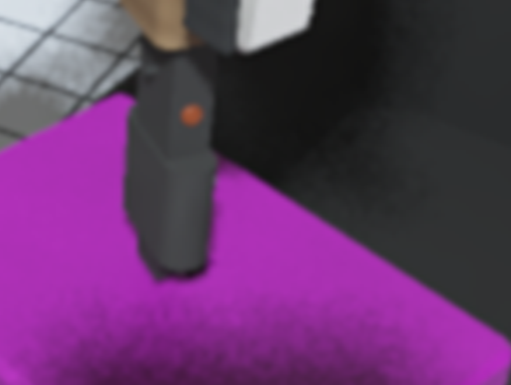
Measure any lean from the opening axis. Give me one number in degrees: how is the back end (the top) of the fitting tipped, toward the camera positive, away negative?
-2°
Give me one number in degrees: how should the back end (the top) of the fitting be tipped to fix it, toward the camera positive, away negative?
+2°
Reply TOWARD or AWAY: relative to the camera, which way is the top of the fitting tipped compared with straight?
AWAY
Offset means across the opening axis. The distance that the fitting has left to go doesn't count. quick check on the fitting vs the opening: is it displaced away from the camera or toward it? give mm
toward the camera, 3 mm
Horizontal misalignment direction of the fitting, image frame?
left
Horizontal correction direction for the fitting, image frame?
right
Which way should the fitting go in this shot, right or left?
It should go right.
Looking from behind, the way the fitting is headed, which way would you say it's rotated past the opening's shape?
Clockwise.
